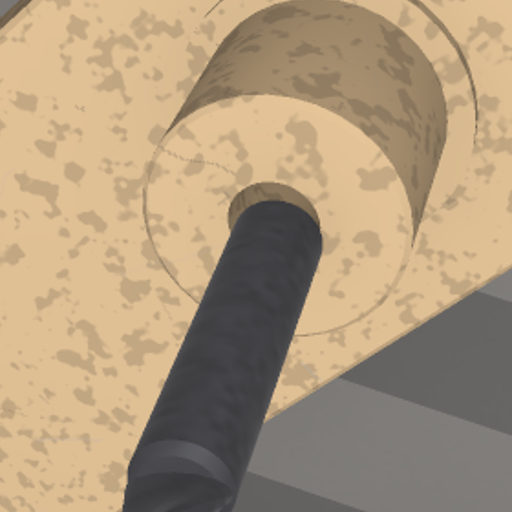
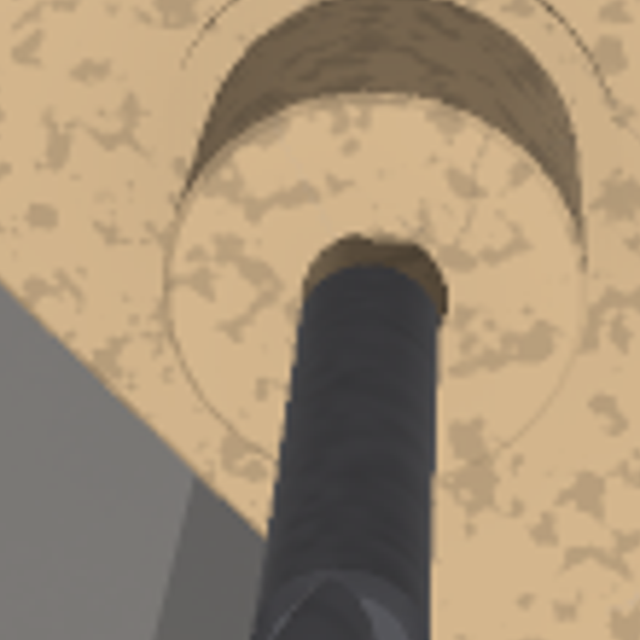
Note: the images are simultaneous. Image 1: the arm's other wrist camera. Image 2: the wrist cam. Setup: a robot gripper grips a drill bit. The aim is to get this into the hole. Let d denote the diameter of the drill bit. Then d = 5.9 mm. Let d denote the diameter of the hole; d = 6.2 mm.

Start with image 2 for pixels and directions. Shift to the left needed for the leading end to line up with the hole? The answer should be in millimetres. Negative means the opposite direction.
0
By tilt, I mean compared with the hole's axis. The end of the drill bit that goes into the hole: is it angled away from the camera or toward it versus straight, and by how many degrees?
Toward the camera, 2°
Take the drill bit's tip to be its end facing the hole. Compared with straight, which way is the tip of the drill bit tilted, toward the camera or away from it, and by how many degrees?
Toward the camera, 2°
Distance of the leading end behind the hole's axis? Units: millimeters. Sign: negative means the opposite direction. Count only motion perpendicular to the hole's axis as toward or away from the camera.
1
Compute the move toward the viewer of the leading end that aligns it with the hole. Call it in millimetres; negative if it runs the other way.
1
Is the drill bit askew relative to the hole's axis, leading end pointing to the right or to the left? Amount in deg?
1° left
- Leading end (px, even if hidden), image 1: (279, 236)
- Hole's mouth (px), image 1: (273, 224)
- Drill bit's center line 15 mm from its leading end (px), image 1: (228, 366)
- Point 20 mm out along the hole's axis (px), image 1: (192, 403)
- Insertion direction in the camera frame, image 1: [0.26, -0.55, 0.79]
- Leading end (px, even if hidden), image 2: (369, 323)
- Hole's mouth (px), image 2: (374, 299)
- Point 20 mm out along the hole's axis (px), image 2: (349, 512)
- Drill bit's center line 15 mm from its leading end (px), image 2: (354, 490)
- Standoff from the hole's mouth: 1 mm
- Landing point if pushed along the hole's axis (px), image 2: (370, 313)
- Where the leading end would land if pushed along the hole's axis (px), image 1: (283, 227)
